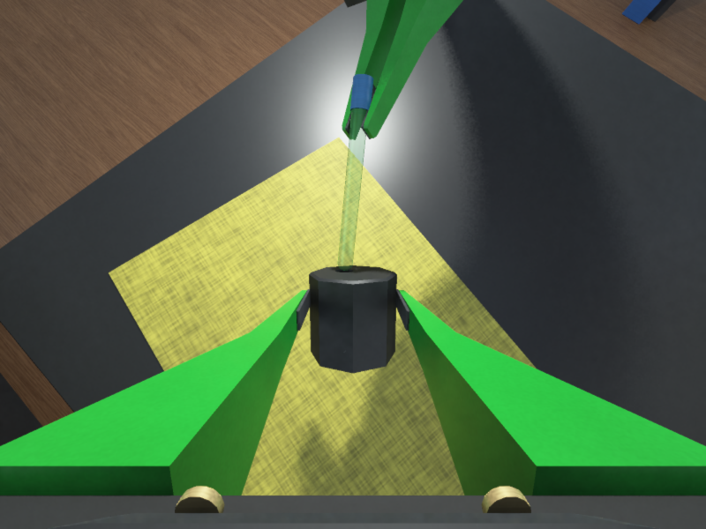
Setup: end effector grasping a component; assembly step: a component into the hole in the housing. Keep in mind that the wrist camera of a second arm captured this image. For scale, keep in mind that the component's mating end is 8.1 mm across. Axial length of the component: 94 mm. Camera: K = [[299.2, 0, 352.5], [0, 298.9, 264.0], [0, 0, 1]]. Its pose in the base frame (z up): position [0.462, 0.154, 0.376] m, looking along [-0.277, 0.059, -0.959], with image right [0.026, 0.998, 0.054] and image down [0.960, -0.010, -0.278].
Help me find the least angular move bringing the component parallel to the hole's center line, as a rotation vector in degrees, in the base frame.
[2, -2, 5]

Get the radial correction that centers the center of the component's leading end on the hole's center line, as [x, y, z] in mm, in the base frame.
[0.0, -0.1, -0.1]

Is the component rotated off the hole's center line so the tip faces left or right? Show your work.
Tip at [344, 270]
50 mm back along its center line: [353, 173]
If it were straight, that would be at [344, 173]
The difference has a component of 9.9 px right
At about 1.97 px/mm, that's 9.9 / 1.97 = 5.0 mm
Its tail end leans asin(5.0 / 50) = 6° that way, so its tip points left
So: Left
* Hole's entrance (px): [344, 270]
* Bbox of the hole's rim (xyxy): [336, 269, 352, 272]
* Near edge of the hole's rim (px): [344, 272]
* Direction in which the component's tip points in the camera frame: [-0.10, 0.98, 0.19]
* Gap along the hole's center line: 0.2 mm
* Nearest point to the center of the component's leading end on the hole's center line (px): [344, 270]
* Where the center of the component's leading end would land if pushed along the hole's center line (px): [344, 270]
